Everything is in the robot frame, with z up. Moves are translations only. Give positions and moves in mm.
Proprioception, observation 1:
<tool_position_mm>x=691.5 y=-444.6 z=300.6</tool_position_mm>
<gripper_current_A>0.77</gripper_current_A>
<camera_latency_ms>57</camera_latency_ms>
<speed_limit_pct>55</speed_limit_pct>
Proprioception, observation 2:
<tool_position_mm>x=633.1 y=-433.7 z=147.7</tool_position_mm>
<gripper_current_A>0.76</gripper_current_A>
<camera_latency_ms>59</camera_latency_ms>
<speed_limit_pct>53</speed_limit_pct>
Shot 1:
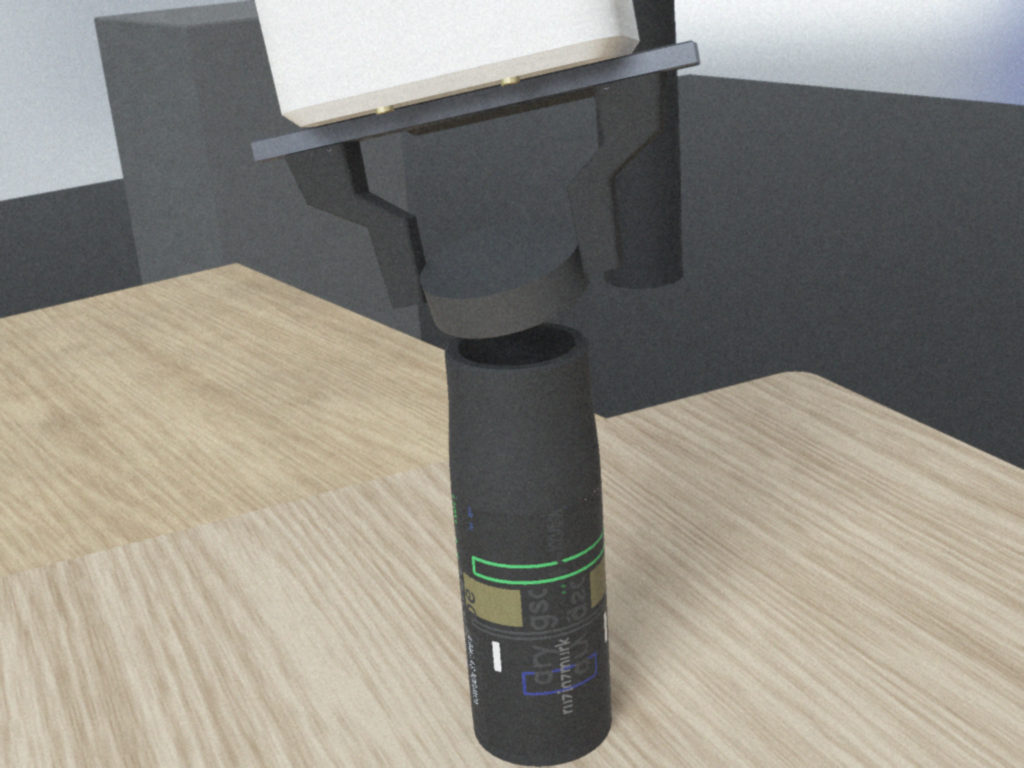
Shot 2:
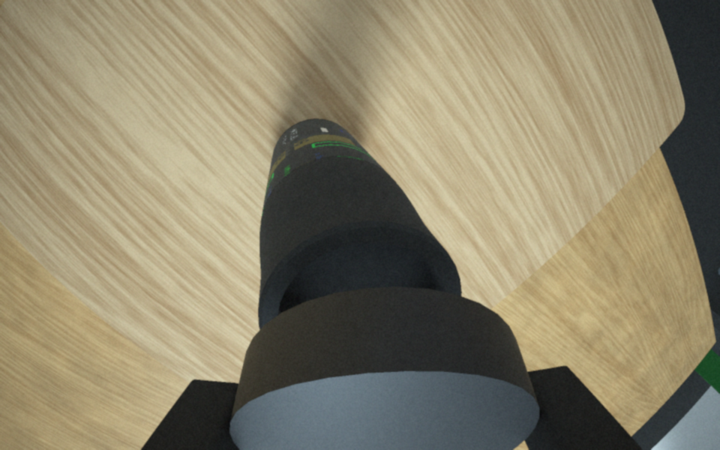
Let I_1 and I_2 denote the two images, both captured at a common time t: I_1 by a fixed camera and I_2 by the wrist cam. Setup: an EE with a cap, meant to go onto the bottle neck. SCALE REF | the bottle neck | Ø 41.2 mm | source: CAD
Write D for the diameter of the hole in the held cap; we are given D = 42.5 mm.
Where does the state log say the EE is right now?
x=633.1 y=-433.7 z=147.7

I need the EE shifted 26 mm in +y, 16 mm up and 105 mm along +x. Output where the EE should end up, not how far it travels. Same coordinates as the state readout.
x=738.1 y=-407.7 z=163.7

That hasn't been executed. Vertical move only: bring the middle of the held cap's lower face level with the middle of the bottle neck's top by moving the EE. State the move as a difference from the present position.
x=0.0 y=0.0 z=-15.0
